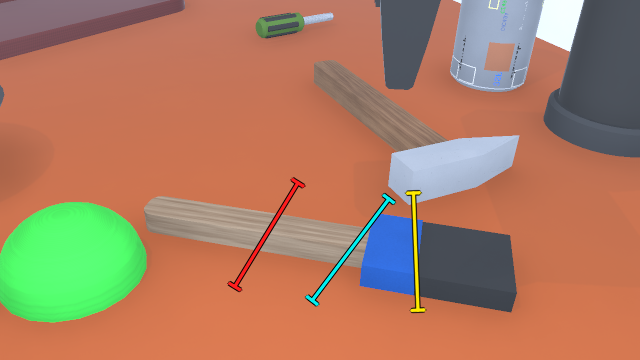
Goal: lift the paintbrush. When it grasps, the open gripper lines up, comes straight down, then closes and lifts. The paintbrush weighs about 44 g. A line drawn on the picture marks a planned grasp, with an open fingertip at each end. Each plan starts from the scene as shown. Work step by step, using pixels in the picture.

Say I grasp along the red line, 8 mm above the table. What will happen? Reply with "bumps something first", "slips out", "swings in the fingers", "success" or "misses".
Open fingertips: (234, 286) and (297, 182)
Way in: clear.
The fingers overlap it by 4 mm from their tips.
Width at the pads: 18 mm
Once gripped, the pads press on it head-on.
Weight: about 44 g
Center of mass: (357, 246), 47 mm horizontally from the middle of where it's gripped
The pads can hold that.
Answer: success

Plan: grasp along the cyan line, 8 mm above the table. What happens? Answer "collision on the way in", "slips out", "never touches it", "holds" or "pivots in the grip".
Open fingertips: (312, 300) and (388, 198)
Way in: clear.
The fingers overlap it by 5 mm from their tips.
Width at the pads: 33 mm
Once gripped, the pads press on it about 15° from head-on.
Weight: about 44 g
Center of mass: (357, 246), 6 mm horizontally from the middle of where it's gripped
The pads can hold that.
Answer: holds
